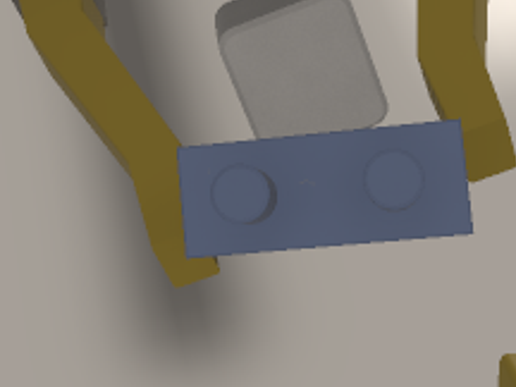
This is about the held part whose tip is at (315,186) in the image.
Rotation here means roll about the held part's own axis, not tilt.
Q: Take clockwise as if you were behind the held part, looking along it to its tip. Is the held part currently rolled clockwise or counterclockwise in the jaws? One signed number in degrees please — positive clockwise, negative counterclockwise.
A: -15
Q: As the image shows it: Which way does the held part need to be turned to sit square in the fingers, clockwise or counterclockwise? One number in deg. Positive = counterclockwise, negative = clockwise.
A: 15
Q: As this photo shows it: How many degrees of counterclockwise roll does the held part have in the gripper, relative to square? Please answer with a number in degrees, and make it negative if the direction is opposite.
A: -15
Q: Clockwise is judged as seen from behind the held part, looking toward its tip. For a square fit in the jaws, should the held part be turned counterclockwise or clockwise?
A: clockwise
